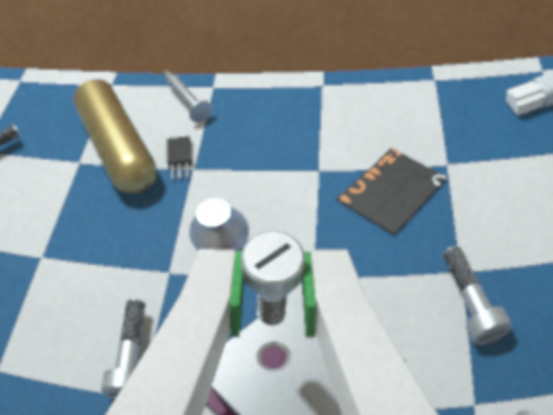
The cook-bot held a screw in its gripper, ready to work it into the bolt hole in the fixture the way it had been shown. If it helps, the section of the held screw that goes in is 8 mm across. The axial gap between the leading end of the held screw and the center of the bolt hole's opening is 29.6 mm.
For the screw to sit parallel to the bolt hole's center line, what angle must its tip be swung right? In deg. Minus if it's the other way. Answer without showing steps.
1

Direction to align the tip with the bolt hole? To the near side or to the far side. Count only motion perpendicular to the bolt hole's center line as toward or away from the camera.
near side

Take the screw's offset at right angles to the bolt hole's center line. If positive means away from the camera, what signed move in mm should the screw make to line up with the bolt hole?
-4 mm
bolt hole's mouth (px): (273, 356)
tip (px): (272, 314)
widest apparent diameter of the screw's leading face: 27 px
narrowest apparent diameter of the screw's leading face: 23 px
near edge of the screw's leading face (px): (272, 326)
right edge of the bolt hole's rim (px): (287, 355)
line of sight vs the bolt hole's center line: 19°
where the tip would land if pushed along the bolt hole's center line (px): (273, 346)
